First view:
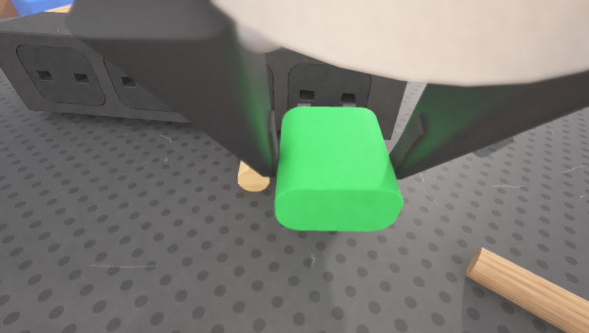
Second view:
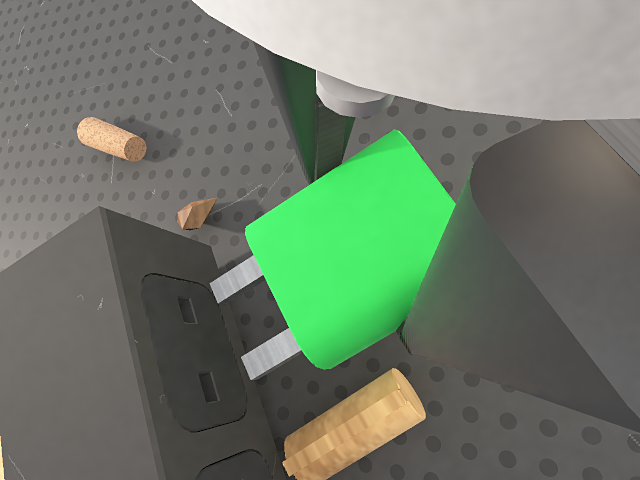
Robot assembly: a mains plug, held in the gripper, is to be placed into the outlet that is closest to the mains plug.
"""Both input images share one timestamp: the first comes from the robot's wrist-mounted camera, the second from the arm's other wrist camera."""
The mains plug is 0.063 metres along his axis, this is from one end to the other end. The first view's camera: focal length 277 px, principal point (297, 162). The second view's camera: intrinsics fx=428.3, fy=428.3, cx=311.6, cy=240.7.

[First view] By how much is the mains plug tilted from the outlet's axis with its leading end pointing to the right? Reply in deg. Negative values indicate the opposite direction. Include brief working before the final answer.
Leading end at (326, 106)
50 mm back along its center line: (334, 182)
If it were straight, that would be at (321, 173)
The difference has a component of 13.1 px to the right
At about 2.78 px/mm, that's 13.1 / 2.78 = 4.7 mm
Its back end leans asin(4.7 / 50) = 5° that way, so its leading end points to the left
Final answer: -5
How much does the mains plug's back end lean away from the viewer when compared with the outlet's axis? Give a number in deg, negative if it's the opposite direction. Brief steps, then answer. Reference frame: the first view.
If it were straight, the mains plug would be seen about 28° from end-on
It's seen about 33° from end-on
Its back end leans 33 - 28 = 5° away from the viewer, so its leading end points toward the viewer
Final answer: 5
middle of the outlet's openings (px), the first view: (327, 97)
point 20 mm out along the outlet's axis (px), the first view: (326, 115)
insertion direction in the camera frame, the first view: [0.11, -0.63, 0.77]
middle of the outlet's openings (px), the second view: (197, 347)
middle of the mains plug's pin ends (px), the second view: (231, 330)
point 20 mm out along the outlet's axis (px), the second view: (258, 315)
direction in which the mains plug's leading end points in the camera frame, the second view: [-0.84, 0.53, 0.14]
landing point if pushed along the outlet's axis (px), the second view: (198, 348)
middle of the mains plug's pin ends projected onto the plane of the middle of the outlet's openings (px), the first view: (326, 96)
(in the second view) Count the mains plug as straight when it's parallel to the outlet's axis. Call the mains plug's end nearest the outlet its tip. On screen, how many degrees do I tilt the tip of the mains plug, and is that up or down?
4°, up
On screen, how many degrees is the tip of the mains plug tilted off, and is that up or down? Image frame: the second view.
4°, down
